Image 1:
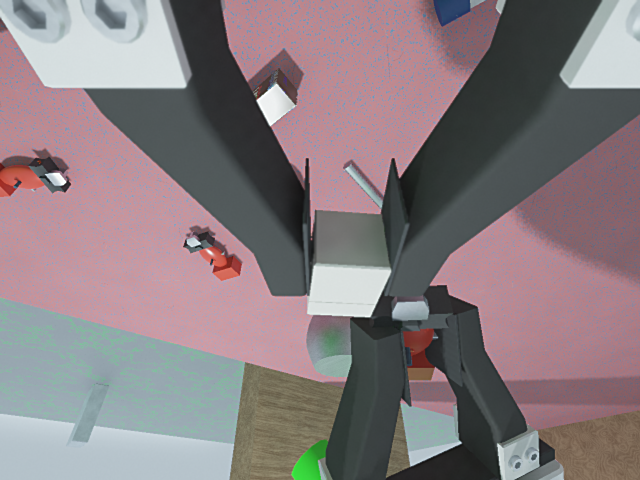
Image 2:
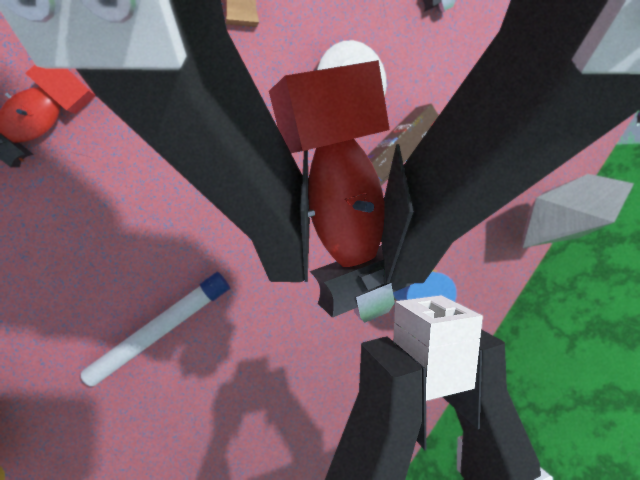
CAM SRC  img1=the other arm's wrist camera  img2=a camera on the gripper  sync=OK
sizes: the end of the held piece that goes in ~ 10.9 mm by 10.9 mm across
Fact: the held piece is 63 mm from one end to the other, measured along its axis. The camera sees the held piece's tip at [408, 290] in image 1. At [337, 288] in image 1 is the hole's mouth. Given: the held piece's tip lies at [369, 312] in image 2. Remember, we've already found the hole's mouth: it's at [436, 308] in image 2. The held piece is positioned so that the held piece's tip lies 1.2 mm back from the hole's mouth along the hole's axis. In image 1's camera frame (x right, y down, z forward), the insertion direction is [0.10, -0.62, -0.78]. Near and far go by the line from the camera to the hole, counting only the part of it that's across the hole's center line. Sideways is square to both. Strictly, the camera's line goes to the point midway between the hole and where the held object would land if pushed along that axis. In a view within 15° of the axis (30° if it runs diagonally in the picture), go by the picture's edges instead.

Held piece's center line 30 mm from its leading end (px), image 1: [405, 332]
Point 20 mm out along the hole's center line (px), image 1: [329, 318]
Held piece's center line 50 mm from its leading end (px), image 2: [333, 132]
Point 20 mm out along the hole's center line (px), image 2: [442, 244]
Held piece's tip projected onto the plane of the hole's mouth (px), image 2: [369, 315]
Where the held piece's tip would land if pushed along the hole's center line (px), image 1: [410, 288]
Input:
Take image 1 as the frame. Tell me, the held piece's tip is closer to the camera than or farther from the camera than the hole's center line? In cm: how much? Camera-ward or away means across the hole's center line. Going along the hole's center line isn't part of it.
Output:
Farther, 1.04 cm
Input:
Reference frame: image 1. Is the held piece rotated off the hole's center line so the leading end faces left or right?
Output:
Left
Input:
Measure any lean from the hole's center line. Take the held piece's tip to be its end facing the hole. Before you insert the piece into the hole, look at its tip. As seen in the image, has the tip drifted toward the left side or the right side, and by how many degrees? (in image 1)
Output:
The left side, 13.5 degrees
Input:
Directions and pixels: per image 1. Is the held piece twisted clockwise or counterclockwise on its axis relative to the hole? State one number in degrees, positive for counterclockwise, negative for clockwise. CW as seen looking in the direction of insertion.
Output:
+2.2
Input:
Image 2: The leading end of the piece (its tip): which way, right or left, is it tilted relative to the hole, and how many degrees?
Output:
Right, 11.4°
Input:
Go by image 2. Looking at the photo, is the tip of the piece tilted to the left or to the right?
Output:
To the right.
